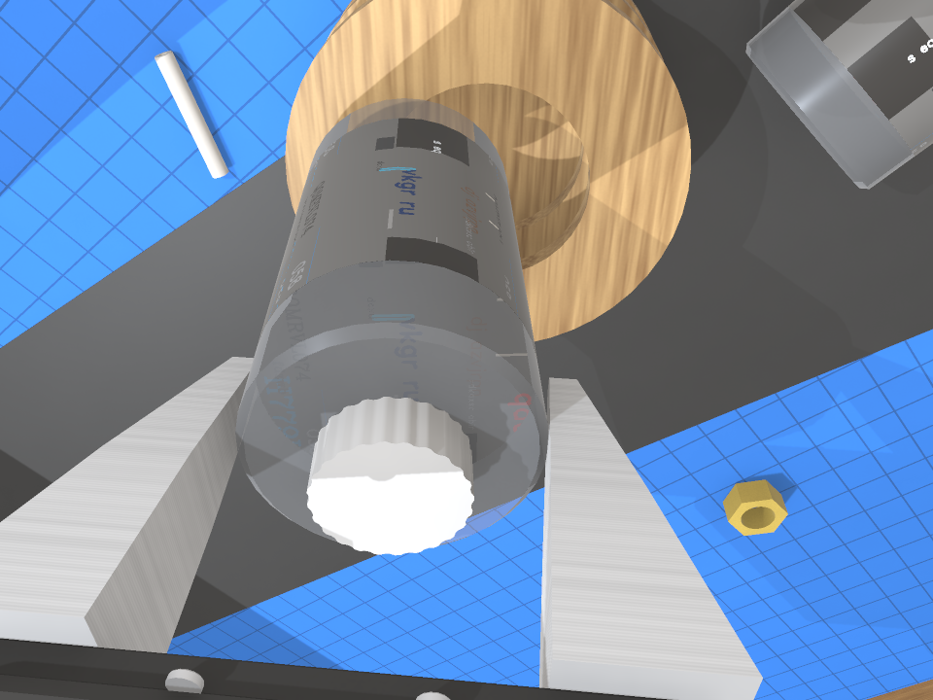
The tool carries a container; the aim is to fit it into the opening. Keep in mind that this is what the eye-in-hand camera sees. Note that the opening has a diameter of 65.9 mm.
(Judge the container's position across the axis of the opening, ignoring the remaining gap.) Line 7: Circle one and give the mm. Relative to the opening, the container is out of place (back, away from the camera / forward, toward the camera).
Back, away from the camera, 4.3 mm
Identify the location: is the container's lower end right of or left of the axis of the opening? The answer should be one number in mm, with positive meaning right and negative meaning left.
-23.6
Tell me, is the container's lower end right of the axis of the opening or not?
no
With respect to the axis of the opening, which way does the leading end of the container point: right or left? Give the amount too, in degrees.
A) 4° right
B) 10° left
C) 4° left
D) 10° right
C
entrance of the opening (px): [485, 187]
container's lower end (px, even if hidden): [408, 193]
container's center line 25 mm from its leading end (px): [406, 232]
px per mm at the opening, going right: 3.2
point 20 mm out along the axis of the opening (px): [483, 216]
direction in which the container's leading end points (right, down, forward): [-0.03, -0.61, 0.79]
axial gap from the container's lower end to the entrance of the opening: 4.2 mm
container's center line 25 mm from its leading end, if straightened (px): [399, 232]
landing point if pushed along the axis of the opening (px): [410, 187]
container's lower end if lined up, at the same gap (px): [485, 193]
